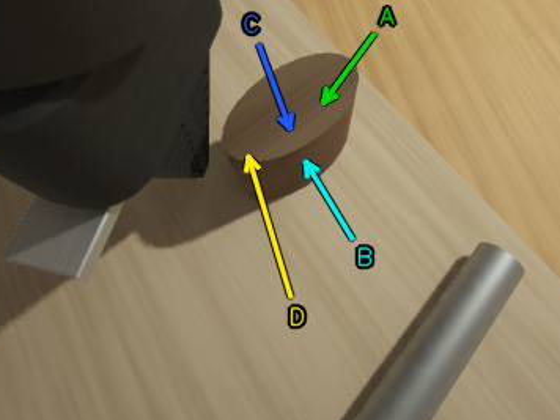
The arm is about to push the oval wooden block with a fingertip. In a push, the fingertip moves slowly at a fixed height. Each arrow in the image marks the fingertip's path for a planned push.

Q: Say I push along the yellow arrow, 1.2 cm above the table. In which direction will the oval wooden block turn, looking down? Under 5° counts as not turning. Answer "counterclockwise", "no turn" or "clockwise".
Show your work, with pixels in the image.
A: The push goes from [290, 296] to [248, 157].
In the image, it goes mostly up.
The center of mass is at [294, 129]. Projected to the push's height, it's at [295, 140].
The push's line passes left of the center of mass.
Pushing up, left of the center of mass, turns it clockwise.
Answer: clockwise
